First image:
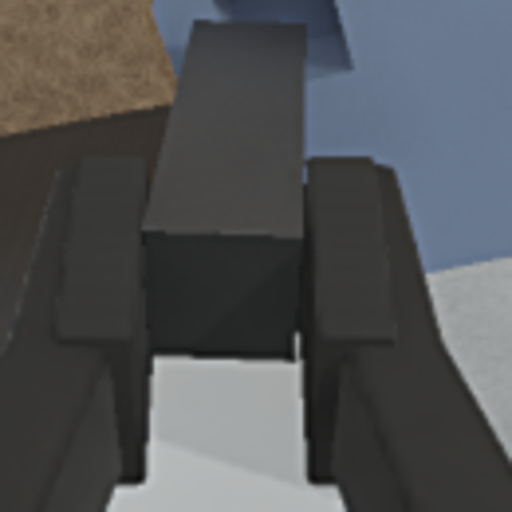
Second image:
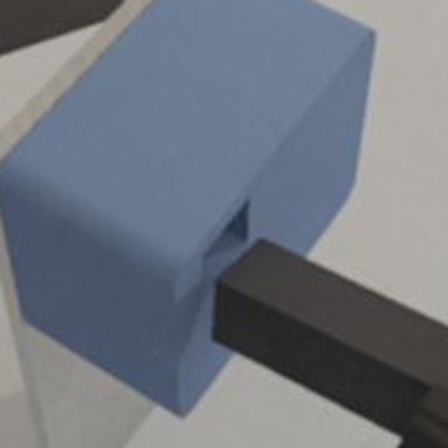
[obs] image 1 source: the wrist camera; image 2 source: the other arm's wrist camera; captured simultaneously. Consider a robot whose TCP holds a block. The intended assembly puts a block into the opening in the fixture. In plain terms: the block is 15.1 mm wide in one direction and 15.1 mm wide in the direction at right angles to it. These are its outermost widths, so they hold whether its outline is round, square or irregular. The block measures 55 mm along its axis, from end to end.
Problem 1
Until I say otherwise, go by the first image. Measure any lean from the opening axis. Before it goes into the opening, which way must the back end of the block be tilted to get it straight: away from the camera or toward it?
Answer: The back end must be tilted 7° away from the camera.

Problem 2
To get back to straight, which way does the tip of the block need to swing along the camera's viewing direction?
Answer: Toward the camera

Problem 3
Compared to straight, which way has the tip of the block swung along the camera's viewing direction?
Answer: Away from the camera

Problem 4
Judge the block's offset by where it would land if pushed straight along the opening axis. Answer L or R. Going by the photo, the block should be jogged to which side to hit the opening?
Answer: R

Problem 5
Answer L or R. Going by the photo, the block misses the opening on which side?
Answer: L

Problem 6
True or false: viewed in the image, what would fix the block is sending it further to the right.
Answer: True

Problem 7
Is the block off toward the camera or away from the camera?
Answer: away from the camera

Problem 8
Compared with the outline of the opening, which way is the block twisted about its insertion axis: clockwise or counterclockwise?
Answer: It's twisted clockwise.

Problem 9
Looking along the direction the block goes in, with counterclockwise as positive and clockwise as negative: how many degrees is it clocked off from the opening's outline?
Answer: -16°

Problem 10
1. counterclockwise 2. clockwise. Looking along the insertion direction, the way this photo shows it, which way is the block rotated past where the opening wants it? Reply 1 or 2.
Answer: 2

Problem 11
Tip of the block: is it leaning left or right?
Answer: Right.
